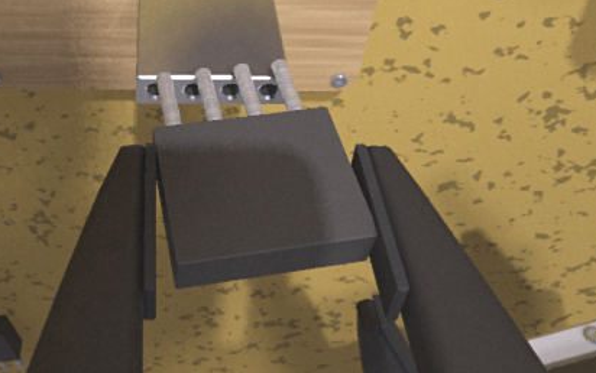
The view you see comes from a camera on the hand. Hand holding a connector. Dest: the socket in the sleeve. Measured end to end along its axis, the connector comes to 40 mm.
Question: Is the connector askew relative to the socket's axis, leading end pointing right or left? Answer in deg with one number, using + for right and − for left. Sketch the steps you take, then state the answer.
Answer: Leading end at (221, 70)
30 mm back along its center line: (260, 205)
If it were straight, that would be at (234, 201)
The difference has a component of 25.2 px right
At about 5.86 px/mm, that's 25.2 / 5.86 = 4.3 mm
Its back end leans asin(4.3 / 30) = 8° that way, so its leading end points left
So: -8
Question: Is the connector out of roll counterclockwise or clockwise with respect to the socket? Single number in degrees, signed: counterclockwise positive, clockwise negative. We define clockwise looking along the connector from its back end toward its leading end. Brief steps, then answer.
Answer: Across its leading end, its midline runs from (156, 77) to (285, 63)
Matched to the socket, that would run from (156, 77) to (285, 63)
So it's rolled about 0°
So: 0
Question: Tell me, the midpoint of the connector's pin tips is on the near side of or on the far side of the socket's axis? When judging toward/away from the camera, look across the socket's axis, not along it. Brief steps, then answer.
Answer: Leading end at (221, 70), socket at (212, 91)
Gap along the axis ≈ 2.2 mm
Pushed straight in, it lands at (221, 62)
Its miss has a component of 28.0 px to the near side
Scale that way ≈ 3.27 px/mm
Offset = 28.0 / 3.27 = 8.6 mm
So: Near side
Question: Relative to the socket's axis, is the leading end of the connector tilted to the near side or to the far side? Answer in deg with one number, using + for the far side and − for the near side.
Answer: -5
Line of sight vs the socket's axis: 49°
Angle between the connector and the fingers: 10°
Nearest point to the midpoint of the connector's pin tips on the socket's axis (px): (212, 99)
